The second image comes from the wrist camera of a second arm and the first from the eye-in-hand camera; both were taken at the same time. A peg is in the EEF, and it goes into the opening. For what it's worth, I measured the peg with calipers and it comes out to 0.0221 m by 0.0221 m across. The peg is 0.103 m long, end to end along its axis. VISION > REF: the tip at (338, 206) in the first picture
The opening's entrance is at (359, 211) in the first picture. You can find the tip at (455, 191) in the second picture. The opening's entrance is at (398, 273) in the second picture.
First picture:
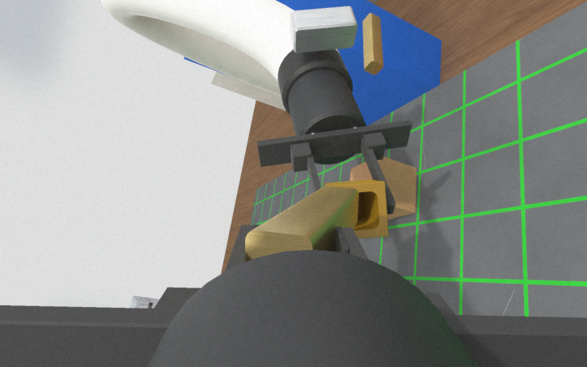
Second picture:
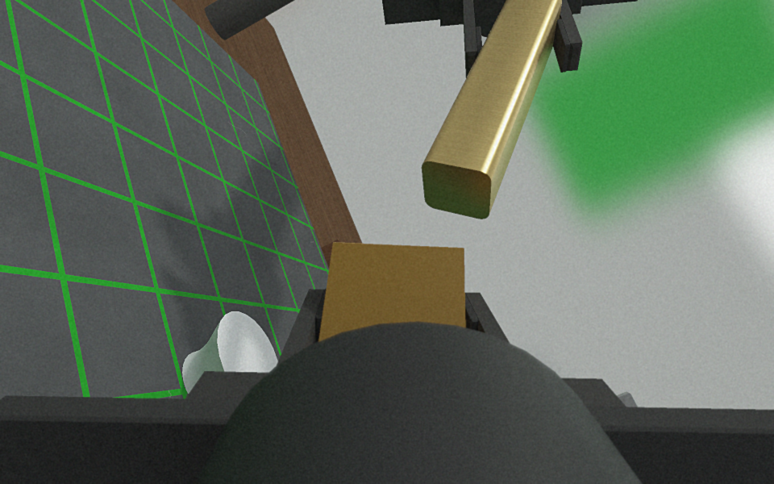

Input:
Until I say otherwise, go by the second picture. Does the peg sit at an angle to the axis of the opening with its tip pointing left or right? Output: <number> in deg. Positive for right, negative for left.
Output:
-19

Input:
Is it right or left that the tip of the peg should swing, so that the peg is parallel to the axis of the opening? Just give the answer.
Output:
right

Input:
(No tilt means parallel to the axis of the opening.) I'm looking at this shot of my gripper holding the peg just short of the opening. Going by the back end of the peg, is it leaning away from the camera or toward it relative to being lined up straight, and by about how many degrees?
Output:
Away from the camera, 4°

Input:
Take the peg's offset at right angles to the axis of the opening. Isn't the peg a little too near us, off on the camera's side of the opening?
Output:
Yes

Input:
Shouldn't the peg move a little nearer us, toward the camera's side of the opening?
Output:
No
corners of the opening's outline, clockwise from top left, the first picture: (339, 193), (377, 190), (379, 228), (342, 231)
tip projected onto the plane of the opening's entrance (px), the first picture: (333, 201)
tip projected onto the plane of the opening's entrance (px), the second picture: (456, 264)

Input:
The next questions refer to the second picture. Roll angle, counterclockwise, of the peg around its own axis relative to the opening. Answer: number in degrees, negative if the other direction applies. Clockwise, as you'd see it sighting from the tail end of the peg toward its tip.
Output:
-7

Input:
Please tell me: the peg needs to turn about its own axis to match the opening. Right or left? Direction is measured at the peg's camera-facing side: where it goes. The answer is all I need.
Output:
right
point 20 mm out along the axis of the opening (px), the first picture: (366, 215)
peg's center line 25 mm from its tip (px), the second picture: (478, 139)
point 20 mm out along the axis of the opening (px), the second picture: (402, 218)
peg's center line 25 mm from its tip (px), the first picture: (329, 215)
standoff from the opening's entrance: 26 mm
